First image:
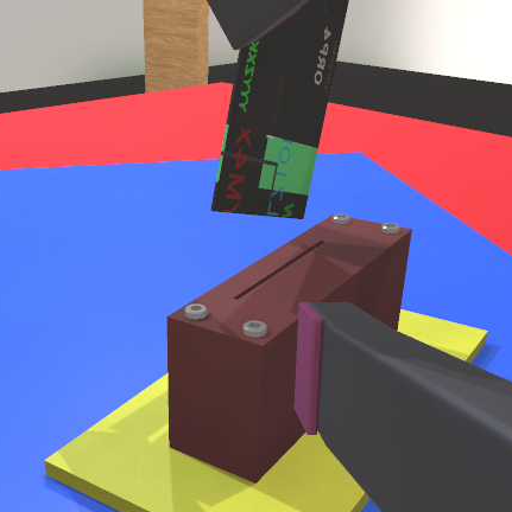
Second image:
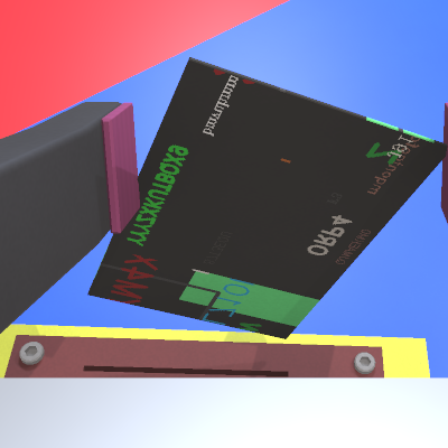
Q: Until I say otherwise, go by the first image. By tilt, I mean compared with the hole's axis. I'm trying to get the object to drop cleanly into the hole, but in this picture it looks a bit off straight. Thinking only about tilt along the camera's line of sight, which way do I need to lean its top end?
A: Toward the camera
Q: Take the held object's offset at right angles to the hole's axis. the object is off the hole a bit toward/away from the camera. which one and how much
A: away, 4 mm
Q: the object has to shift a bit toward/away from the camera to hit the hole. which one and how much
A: toward, 4 mm
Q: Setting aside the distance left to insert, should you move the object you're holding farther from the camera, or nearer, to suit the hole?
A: Nearer
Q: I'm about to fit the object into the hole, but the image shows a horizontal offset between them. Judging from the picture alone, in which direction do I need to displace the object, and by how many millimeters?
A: Right, 7 mm.
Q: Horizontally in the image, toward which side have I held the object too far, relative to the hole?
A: The left.
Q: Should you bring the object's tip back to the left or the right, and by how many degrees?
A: The right, 8°
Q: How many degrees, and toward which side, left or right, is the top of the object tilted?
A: 8 degrees, right
